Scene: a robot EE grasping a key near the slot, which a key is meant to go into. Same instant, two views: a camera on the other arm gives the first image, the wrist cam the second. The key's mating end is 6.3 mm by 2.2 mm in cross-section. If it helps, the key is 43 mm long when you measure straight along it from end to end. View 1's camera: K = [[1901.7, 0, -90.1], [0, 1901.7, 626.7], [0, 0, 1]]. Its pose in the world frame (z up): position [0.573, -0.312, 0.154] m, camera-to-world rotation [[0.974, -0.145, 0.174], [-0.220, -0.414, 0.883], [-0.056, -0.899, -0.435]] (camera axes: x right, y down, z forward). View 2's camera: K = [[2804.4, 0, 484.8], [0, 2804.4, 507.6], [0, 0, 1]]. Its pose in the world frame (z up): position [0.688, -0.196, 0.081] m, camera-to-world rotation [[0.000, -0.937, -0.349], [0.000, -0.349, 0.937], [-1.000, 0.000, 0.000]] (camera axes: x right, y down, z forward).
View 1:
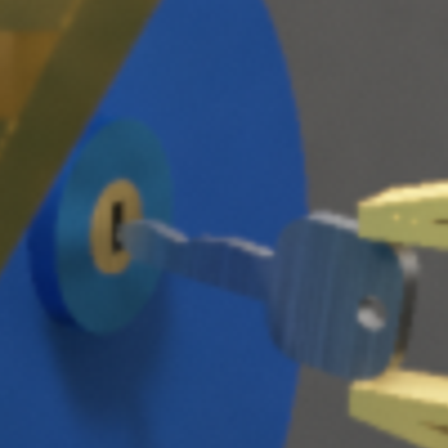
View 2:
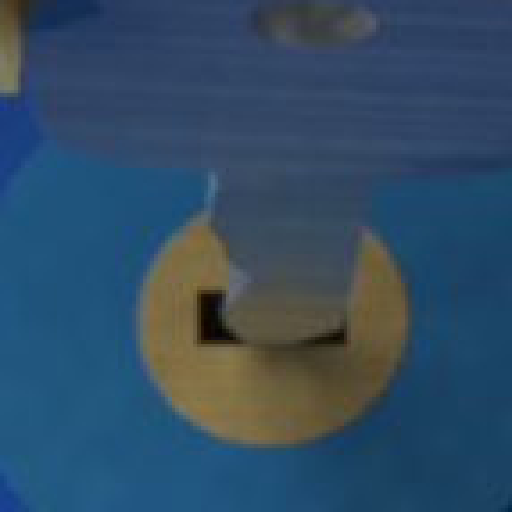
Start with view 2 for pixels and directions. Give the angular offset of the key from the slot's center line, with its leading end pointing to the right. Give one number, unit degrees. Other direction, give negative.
-5
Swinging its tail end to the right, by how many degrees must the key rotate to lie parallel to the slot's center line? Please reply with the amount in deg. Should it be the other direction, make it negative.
-5
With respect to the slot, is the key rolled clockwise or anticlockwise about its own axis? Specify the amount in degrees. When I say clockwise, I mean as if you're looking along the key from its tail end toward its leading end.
0°
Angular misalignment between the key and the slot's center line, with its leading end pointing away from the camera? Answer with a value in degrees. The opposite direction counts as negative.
7
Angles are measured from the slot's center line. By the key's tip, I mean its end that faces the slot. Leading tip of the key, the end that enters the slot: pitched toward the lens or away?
Away
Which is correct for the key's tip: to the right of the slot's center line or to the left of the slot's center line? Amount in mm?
0 mm
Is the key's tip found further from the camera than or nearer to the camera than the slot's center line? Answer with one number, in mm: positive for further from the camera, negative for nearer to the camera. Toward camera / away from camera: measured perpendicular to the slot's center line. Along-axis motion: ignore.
-1
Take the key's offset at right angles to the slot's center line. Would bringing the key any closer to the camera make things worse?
Yes
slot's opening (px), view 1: x=116, y=227
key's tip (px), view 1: x=123, y=229
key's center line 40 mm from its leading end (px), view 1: x=384, y=311
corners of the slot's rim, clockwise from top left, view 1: x=110, y=204, x=122, y=199, x=122, y=250, x=111, y=255
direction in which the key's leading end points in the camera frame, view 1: [-0.71, -0.37, 0.60]
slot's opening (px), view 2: x=272, y=317
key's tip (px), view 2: x=268, y=320
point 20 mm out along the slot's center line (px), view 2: x=234, y=128
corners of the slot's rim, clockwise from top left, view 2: x=197, y=290, x=347, y=290, x=346, y=345, x=195, y=345
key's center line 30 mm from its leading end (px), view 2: x=298, y=81
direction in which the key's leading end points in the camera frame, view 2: [-0.11, 0.21, 0.97]
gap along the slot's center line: 1 mm
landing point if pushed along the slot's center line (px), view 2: x=270, y=332
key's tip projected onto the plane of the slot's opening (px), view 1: x=113, y=228
